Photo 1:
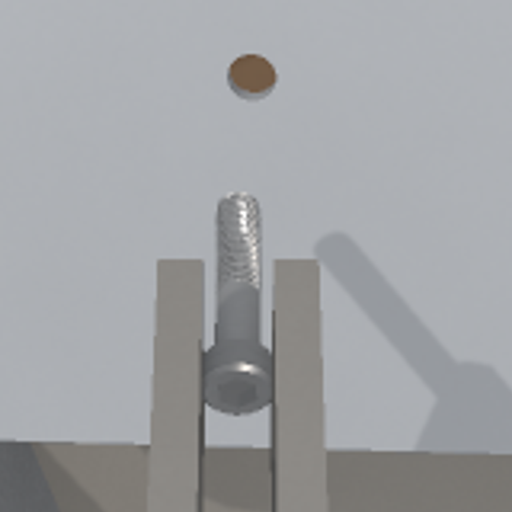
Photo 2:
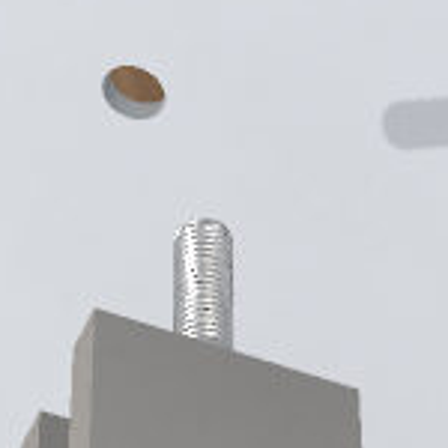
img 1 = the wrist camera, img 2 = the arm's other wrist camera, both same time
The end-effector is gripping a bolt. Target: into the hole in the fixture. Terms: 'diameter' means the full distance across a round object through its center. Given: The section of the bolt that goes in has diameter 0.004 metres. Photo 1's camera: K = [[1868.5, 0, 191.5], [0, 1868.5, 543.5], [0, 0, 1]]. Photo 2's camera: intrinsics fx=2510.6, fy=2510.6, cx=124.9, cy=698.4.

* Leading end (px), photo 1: (238, 207)
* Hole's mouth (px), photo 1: (251, 77)
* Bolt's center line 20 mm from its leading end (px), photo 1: (237, 369)
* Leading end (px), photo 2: (203, 239)
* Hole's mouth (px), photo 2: (133, 92)
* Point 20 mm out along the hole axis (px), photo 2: (47, 286)
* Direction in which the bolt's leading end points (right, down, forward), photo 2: [0.02, -0.78, 0.62]
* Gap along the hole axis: 9.5 mm
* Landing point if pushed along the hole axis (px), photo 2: (239, 148)
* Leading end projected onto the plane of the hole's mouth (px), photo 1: (249, 159)

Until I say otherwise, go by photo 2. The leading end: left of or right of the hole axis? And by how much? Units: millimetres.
Right, 8.1 mm

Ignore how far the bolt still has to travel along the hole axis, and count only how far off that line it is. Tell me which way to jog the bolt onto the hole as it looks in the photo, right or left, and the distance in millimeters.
Left, 8.1 millimeters

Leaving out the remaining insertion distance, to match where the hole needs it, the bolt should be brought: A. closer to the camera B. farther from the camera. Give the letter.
A

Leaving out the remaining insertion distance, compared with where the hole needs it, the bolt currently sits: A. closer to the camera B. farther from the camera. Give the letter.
B

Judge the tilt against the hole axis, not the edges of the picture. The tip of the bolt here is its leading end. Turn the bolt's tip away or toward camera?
toward

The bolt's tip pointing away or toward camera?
away

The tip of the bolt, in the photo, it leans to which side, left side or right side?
left

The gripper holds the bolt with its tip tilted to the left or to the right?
The tip is tilted to the left.

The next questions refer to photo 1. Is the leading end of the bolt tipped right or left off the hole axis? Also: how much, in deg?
Left, 8.4°

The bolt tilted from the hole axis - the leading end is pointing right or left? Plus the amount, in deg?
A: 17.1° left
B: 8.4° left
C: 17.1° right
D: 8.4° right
B
